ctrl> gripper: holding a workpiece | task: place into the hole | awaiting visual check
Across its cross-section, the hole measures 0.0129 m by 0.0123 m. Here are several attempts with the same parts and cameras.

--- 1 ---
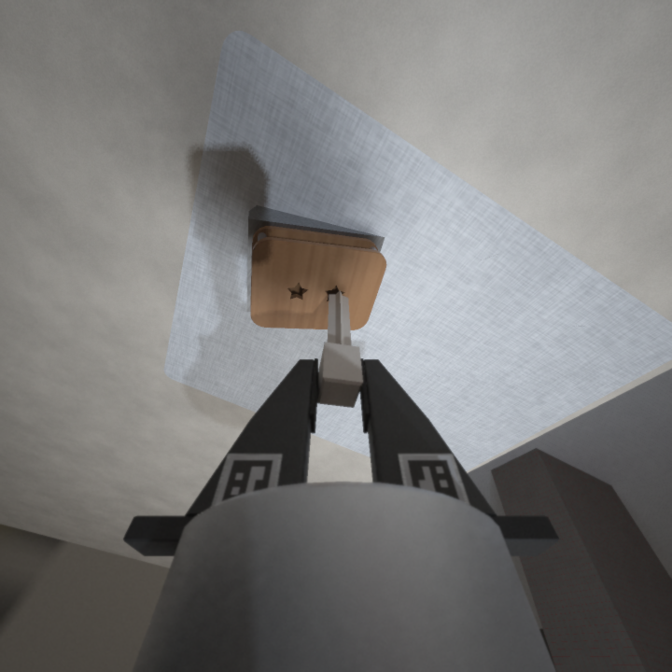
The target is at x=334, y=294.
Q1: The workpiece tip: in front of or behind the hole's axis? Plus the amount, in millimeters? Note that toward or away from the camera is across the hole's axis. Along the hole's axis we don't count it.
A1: behind, 0.8 mm
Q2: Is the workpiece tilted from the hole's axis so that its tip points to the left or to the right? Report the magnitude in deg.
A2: right, 10 deg
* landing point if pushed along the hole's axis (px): x=336, y=294

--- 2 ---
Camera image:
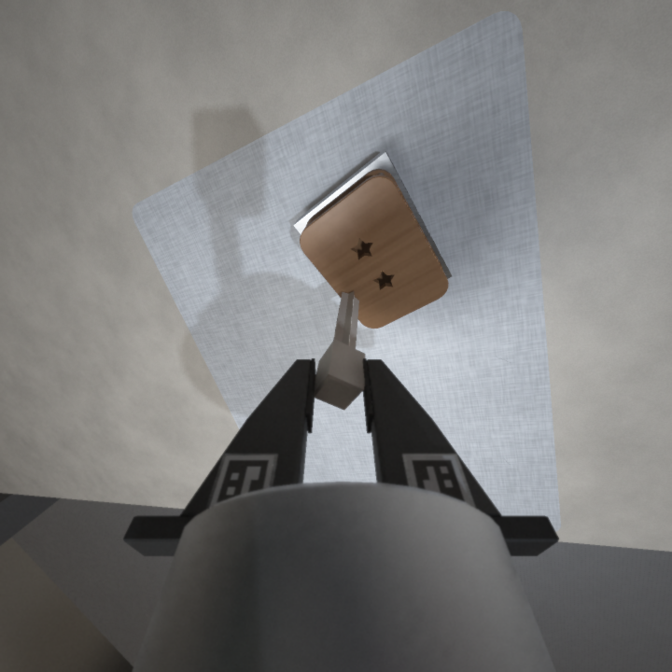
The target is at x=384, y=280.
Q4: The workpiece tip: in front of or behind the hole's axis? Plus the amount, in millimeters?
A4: behind, 11.5 mm
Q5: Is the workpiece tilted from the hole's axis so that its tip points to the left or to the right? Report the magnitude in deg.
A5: 0 deg
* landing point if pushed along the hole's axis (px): x=349, y=297

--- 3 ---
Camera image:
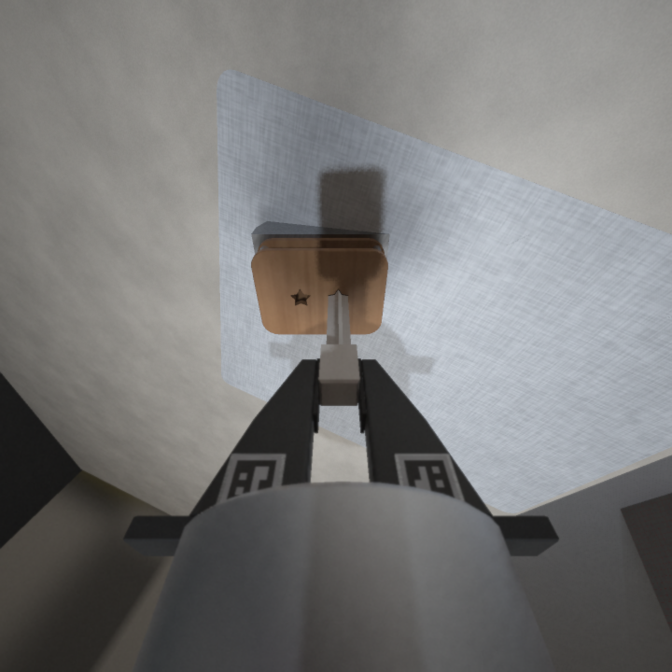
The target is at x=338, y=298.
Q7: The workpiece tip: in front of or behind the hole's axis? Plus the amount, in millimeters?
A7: 0.0 mm
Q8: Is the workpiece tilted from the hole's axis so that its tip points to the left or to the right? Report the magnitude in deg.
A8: 0 deg
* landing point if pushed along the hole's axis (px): x=338, y=298

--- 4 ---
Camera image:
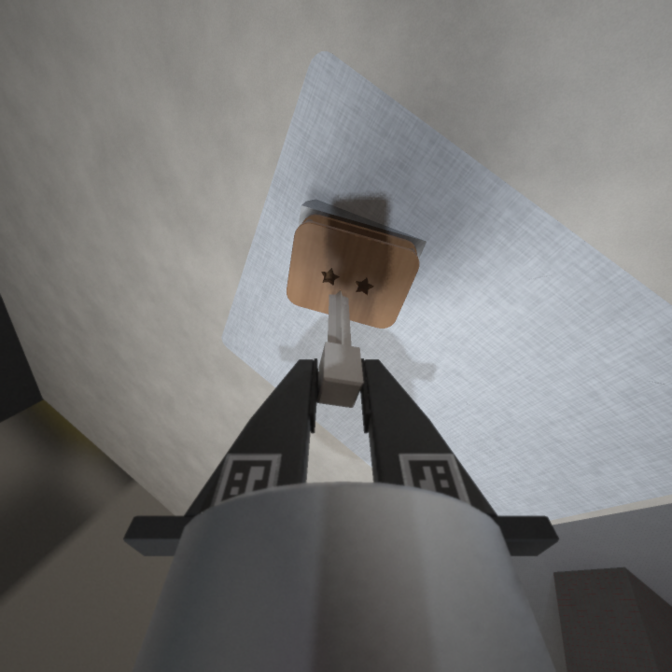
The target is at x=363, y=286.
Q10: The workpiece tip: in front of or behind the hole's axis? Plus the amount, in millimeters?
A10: behind, 3.5 mm
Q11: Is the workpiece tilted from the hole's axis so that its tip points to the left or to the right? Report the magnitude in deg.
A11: left, 8 deg
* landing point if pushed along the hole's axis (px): x=341, y=287

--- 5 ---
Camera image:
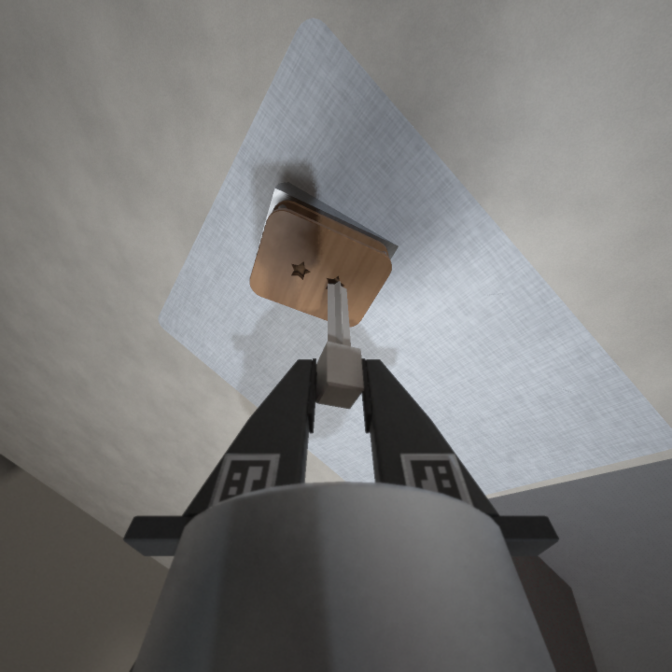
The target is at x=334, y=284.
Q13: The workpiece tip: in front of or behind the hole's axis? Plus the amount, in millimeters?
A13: in front, 3.0 mm
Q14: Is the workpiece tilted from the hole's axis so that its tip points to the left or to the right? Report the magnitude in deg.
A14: left, 2 deg
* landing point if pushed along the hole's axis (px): x=336, y=280

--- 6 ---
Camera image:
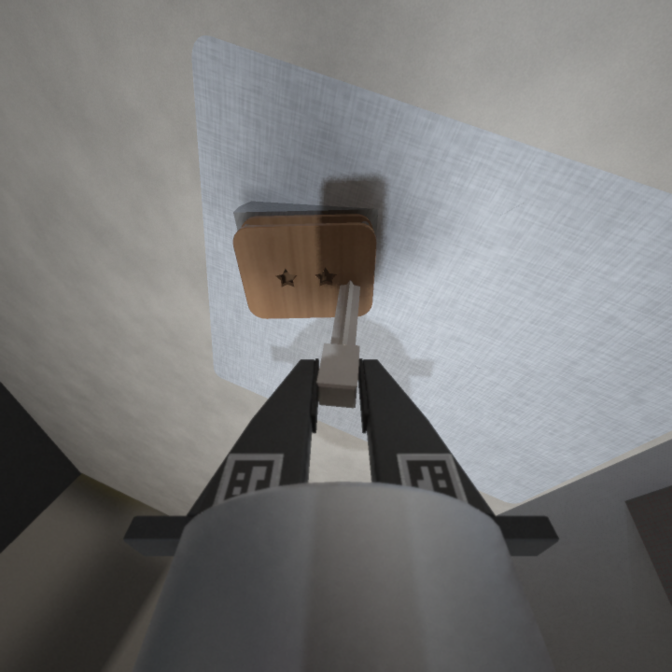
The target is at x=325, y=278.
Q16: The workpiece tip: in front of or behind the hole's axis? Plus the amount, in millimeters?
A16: behind, 6.5 mm
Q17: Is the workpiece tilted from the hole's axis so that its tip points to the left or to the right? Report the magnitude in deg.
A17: right, 7 deg
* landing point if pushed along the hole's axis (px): x=349, y=286

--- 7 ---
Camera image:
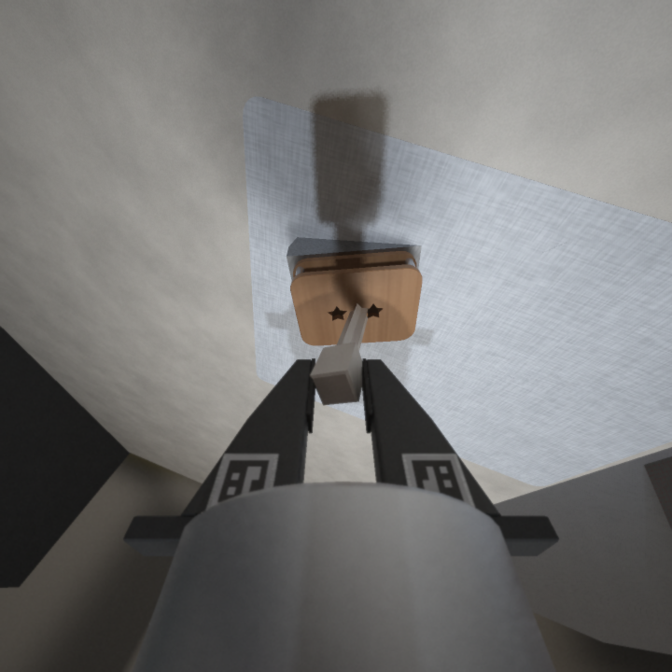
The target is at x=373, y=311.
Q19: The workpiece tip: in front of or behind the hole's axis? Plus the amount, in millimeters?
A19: in front, 3.6 mm
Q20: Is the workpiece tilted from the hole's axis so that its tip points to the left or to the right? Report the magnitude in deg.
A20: right, 10 deg
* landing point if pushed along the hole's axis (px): x=359, y=309
